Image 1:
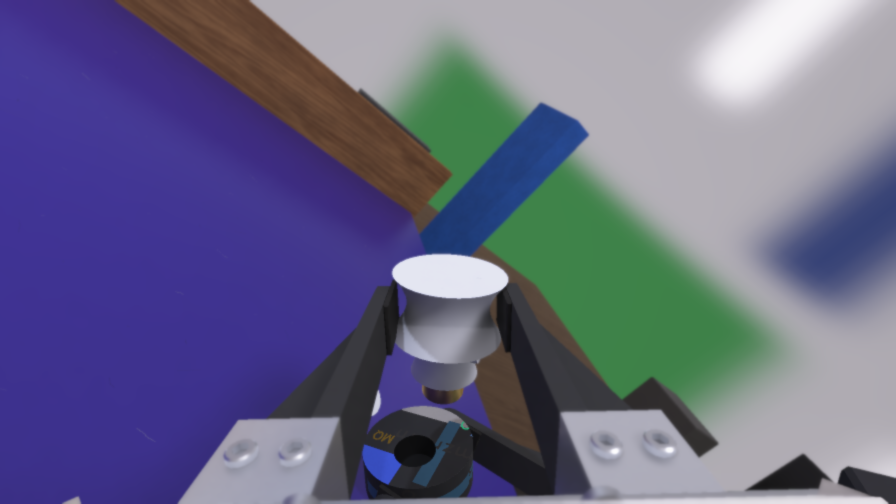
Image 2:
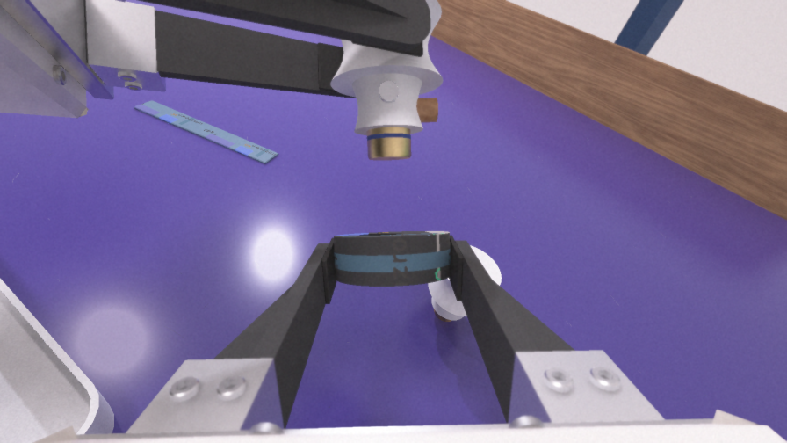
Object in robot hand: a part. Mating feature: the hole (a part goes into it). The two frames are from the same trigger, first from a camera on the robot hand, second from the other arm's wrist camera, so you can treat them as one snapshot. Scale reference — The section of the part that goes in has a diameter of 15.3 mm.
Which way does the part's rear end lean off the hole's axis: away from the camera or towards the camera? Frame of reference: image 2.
towards

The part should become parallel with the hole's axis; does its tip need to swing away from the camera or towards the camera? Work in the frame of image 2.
towards

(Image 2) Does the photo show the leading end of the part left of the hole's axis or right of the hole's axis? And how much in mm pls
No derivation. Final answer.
right, 4 mm

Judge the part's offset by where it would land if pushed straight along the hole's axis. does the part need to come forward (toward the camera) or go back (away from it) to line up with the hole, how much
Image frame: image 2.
back, 11 mm

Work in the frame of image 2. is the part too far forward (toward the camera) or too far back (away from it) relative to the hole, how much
too far forward, 11 mm

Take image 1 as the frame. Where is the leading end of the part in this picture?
(442, 391)

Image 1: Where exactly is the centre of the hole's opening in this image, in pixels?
(415, 450)

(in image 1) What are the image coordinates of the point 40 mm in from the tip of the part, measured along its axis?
(449, 292)

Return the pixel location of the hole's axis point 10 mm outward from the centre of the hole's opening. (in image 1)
(413, 429)

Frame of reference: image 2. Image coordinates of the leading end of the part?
(389, 158)

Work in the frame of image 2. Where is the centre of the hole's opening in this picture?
(380, 234)

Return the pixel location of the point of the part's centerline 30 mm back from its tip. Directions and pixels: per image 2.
(386, 70)

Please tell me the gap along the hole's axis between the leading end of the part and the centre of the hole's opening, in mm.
27 mm

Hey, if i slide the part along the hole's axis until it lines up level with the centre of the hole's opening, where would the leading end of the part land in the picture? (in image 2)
(392, 235)

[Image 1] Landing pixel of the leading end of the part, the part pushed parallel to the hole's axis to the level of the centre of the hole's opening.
(444, 450)

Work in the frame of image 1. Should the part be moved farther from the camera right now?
Yes

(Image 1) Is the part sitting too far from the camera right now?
No

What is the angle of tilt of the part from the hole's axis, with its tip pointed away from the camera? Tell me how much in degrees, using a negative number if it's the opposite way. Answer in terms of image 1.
2.7

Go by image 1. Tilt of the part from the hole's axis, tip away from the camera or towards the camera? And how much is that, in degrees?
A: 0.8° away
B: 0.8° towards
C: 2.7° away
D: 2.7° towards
C
